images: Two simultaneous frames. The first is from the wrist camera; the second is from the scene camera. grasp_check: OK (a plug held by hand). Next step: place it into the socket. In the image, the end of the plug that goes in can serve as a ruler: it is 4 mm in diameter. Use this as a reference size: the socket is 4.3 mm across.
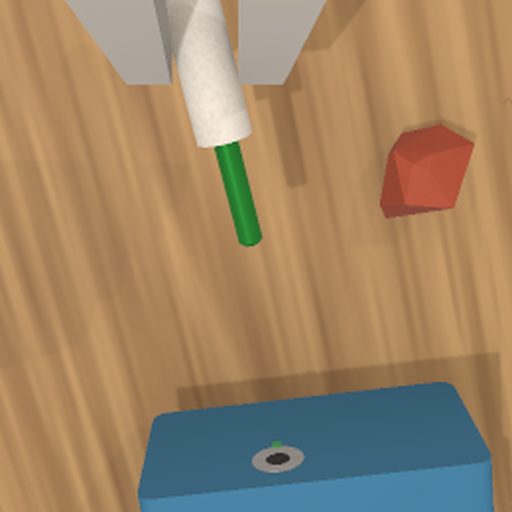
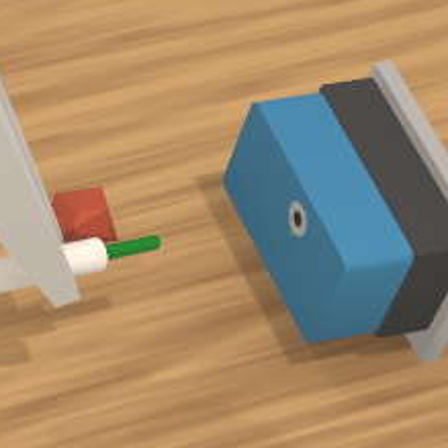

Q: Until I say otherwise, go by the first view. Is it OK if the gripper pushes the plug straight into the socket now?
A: Not yet. Tilt the plug's back end 7° to the right and 5° further from the camera, pivoting on its tip. Then push it straight in.
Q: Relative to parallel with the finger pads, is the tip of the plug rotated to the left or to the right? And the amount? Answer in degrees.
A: right, 14°
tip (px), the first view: [251, 243]
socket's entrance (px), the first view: [278, 459]
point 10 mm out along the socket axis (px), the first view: [271, 407]
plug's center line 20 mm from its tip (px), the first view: [221, 125]
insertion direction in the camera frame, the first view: [0.12, 0.95, 0.29]
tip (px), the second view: [157, 241]
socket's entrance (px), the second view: [297, 219]
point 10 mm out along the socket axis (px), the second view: [262, 224]
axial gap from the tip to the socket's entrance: 39.6 mm
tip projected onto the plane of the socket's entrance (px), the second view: [297, 218]
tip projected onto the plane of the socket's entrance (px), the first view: [278, 458]
